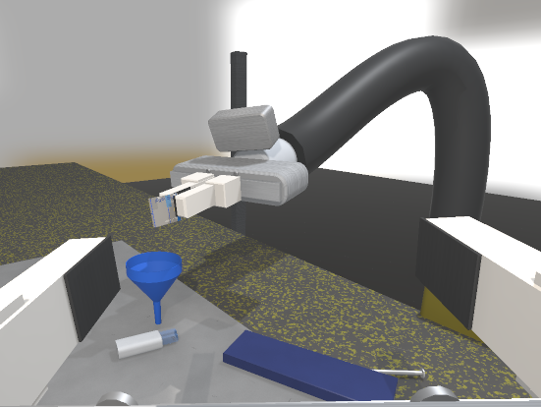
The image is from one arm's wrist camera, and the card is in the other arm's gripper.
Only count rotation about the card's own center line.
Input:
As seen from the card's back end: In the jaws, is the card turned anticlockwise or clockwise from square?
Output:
clockwise
